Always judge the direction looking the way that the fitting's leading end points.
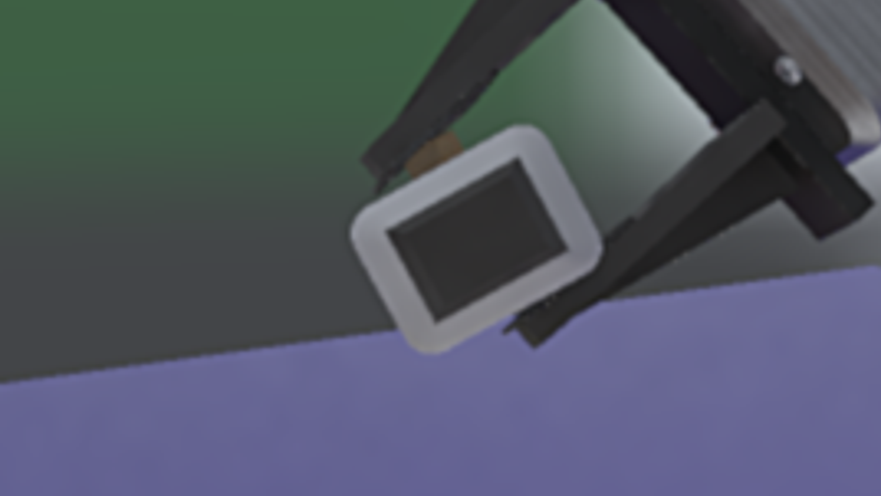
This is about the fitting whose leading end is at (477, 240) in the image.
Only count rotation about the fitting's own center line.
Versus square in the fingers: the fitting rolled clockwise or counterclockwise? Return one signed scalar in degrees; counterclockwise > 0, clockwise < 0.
+14
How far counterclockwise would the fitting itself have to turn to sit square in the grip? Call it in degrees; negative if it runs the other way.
-14
